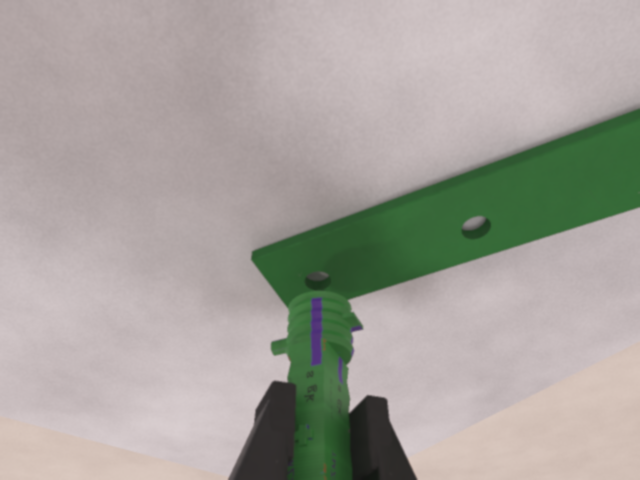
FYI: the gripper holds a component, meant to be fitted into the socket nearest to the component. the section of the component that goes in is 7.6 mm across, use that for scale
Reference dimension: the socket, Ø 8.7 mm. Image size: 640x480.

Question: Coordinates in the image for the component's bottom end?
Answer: x=319, y=296

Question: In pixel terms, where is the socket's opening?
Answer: x=317, y=281

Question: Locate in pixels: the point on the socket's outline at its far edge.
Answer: x=318, y=290

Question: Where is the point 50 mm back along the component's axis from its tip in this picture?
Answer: x=319, y=474

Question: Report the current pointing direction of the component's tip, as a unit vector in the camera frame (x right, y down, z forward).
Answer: [0.00, -0.72, 0.69]

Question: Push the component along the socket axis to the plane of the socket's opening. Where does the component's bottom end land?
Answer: x=319, y=278

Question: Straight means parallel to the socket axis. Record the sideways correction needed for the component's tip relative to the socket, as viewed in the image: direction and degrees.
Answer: Left, 2°

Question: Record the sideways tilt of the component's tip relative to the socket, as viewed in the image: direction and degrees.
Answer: Right, 2°

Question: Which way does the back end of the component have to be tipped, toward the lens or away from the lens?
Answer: Toward the lens

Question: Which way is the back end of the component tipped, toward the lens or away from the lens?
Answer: Away from the lens

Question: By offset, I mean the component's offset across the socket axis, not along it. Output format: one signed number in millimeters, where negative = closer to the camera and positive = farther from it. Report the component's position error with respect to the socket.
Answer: -1.2

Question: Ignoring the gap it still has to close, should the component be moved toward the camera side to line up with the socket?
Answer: No
